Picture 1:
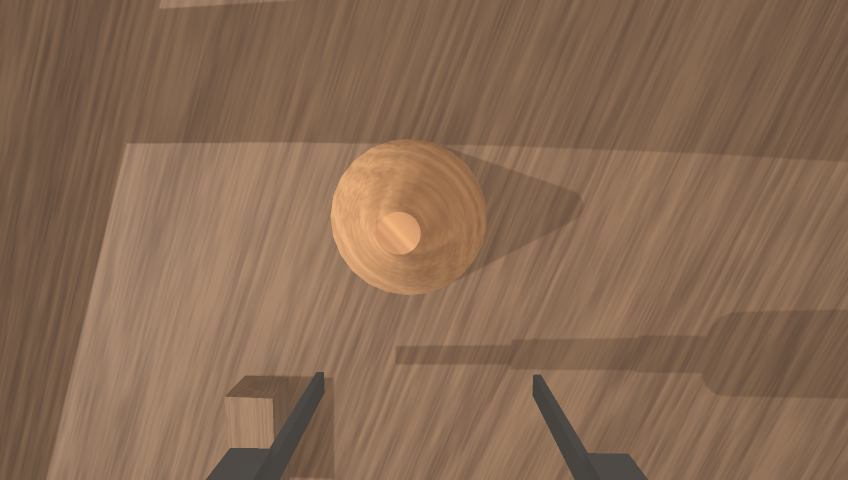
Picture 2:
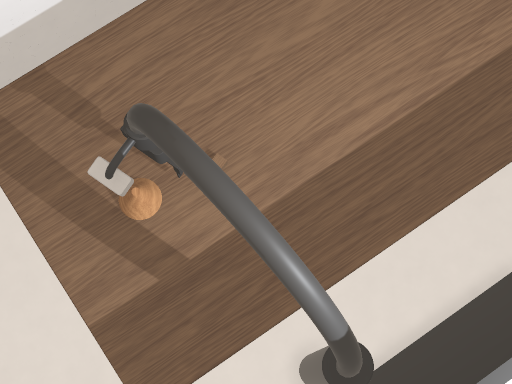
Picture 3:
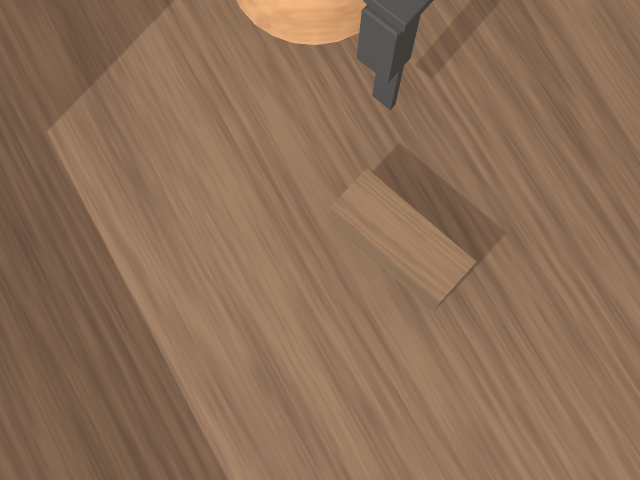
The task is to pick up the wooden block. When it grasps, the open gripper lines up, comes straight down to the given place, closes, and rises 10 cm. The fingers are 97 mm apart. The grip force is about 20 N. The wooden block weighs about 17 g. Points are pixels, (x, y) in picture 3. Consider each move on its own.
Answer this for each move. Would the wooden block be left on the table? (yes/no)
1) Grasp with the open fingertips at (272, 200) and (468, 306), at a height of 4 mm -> yes
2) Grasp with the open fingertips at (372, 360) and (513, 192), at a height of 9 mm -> no
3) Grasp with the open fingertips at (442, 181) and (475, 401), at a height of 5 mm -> yes
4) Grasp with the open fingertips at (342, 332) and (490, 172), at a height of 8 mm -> no
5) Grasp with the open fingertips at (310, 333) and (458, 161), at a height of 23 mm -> yes
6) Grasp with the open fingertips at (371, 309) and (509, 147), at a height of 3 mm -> no
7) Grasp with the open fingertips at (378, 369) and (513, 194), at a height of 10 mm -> no
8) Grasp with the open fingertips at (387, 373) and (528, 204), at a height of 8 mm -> no
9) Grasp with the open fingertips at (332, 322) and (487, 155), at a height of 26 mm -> yes
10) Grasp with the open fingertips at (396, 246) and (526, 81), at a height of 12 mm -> yes
